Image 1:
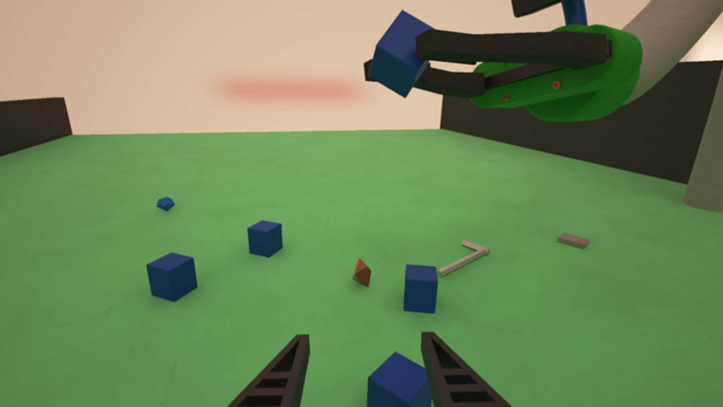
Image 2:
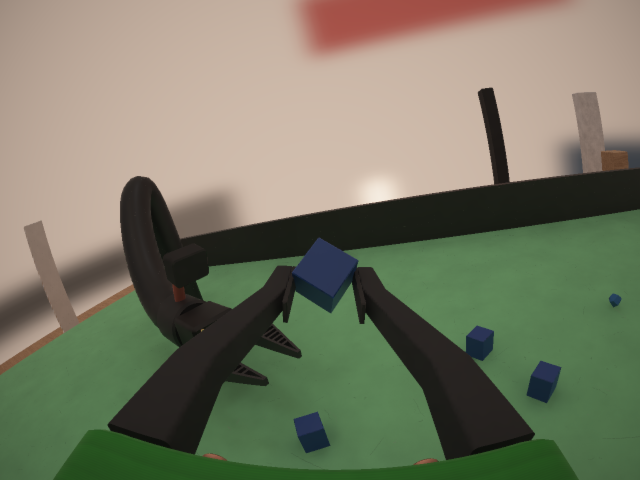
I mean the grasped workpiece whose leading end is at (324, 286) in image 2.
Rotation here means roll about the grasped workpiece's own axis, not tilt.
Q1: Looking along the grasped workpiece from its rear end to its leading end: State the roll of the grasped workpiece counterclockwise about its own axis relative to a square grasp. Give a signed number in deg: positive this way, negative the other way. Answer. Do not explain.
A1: -32
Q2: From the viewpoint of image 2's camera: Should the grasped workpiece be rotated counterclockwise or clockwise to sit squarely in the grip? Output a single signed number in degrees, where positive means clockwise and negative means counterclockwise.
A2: -32
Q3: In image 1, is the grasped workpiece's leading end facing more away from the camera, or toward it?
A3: toward
